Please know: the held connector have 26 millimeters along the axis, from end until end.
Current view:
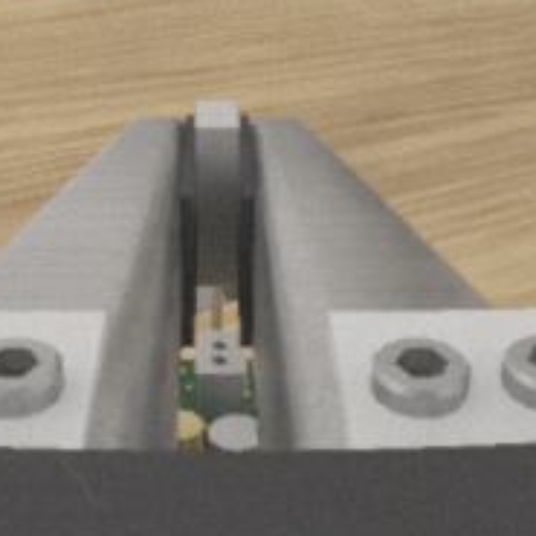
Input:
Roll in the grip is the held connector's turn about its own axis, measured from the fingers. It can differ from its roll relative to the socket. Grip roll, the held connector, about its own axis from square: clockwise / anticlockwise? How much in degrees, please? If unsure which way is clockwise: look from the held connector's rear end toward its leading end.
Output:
Unclear from this view: probably between 19.0° clockwise and 15.0° anticlockwise. I'd look again from closer, or from another side.

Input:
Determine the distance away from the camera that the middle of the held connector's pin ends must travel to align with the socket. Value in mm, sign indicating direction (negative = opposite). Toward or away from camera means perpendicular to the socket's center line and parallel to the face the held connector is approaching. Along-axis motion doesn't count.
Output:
10

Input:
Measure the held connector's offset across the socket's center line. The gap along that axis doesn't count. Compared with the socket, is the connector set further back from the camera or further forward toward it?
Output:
Further forward

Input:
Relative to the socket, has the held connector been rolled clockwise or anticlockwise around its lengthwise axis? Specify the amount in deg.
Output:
Unclear from this view: somewhere between 26.0° clockwise and 8.0° anticlockwise. A closer look or another angle would help.

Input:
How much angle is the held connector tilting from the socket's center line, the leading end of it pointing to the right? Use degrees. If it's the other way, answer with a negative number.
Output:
0.0

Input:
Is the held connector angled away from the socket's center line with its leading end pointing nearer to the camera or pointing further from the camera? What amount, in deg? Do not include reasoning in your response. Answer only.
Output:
0.0°
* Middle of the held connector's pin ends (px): [217, 320]
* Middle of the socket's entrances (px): [220, 352]
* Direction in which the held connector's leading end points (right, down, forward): [0.00, 0.89, 0.45]

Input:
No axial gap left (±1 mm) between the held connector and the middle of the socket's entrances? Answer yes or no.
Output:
No
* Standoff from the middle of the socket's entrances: 12 mm
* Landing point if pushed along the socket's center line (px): [217, 398]
